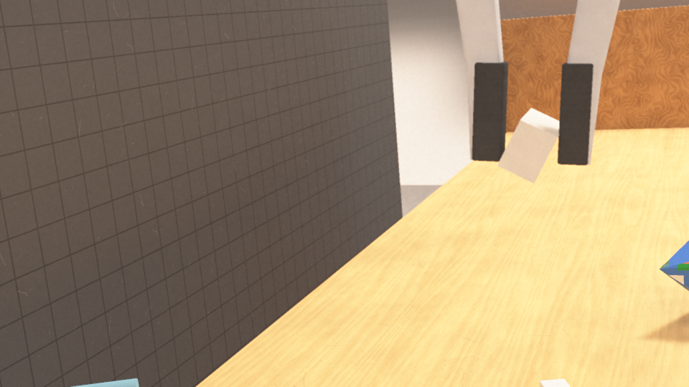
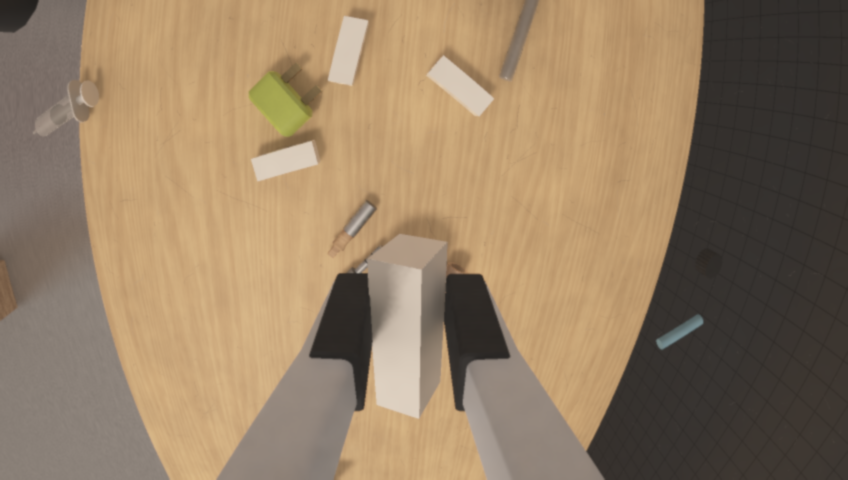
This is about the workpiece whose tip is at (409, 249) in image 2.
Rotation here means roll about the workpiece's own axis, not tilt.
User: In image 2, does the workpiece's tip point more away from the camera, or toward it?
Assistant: toward

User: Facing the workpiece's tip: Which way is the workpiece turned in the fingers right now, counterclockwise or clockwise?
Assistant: clockwise
